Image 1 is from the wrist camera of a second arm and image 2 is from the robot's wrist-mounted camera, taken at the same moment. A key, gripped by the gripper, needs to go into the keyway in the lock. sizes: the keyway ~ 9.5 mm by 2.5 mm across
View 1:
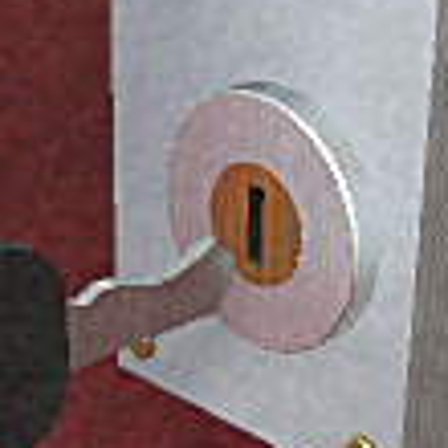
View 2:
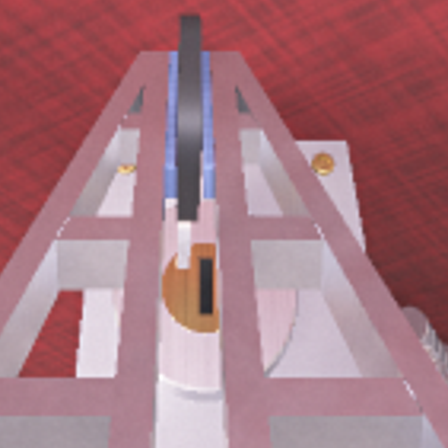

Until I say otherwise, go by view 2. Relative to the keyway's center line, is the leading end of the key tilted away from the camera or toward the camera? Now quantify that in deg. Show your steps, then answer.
If it were straight, the key would be seen about 28° from end-on
It's seen about 28° from end-on
Its rear end leans 28 - 28 = 0°
Final answer: 0°

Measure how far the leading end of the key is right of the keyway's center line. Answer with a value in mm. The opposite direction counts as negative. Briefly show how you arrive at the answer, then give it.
Leading end at (183, 253), keyway at (205, 286)
Gap along the axis ≈ 8.0 mm
Pushed straight in, it lands at (183, 278)
Its miss has a component of 22.0 px left
Scale that way ≈ 5.85 px/mm
Offset = 22.0 / 5.85 = 3.8 mm
Final answer: -3.8
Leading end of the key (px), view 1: (228, 265)
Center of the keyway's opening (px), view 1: (255, 225)
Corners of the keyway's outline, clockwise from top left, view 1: (248, 183), (264, 189), (262, 266), (246, 260)
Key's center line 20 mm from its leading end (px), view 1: (91, 319)
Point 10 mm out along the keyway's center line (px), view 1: (192, 250)
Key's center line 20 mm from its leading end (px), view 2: (185, 183)
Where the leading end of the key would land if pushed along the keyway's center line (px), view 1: (278, 245)

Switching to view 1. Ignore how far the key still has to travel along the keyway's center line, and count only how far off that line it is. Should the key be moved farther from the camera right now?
Yes

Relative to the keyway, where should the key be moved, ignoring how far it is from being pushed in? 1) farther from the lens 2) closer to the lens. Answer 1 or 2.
1
